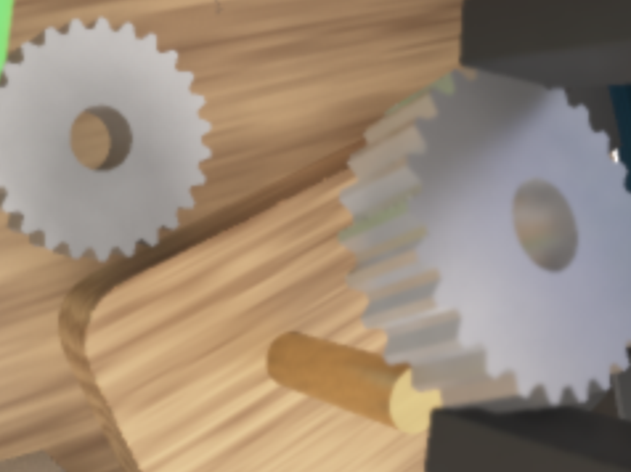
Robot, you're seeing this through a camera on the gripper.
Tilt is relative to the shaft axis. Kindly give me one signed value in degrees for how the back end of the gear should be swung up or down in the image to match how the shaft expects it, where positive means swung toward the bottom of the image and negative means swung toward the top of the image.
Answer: +17°
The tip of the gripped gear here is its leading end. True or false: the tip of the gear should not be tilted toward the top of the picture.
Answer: False
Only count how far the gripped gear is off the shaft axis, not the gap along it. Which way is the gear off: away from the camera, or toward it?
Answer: toward
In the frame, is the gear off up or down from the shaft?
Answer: up
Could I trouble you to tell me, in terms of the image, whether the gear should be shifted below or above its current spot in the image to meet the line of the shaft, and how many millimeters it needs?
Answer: Below, 23.3 mm
